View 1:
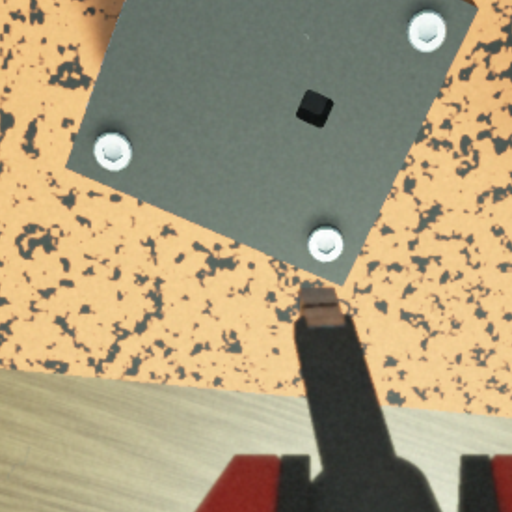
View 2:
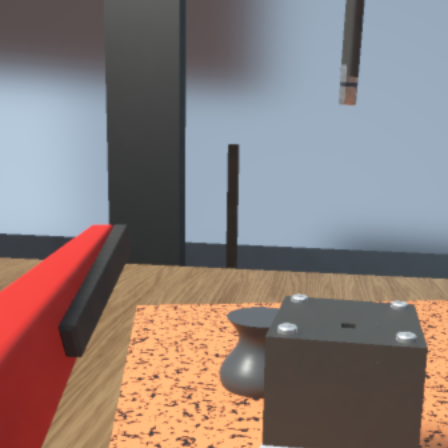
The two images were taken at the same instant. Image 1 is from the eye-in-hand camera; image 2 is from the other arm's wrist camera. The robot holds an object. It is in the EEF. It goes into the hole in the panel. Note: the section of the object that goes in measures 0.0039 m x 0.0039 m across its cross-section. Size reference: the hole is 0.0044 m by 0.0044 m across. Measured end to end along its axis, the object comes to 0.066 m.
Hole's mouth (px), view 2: (348, 325)
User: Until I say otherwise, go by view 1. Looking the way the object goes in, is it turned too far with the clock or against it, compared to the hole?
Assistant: Against it
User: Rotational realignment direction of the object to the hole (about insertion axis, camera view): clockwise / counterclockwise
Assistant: clockwise
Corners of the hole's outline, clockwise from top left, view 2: (341, 323), (356, 324), (355, 328), (340, 327)
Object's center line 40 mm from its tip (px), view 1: (367, 495)
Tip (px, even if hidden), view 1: (316, 302)
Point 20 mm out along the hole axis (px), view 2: (352, 259)
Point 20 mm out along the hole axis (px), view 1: (320, 149)
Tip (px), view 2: (347, 104)
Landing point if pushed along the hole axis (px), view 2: (334, 324)
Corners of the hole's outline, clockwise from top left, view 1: (307, 87), (335, 101), (322, 129), (294, 116)
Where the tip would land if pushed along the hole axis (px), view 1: (300, 134)
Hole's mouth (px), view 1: (314, 108)
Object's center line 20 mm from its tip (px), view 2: (353, 28)
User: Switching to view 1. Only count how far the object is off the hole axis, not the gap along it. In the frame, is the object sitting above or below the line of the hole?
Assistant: Below
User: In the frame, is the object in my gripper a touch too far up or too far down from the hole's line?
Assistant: down
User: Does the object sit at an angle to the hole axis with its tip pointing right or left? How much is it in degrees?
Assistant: Left, 4 degrees
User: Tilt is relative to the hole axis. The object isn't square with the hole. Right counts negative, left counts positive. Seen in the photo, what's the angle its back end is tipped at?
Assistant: -4°
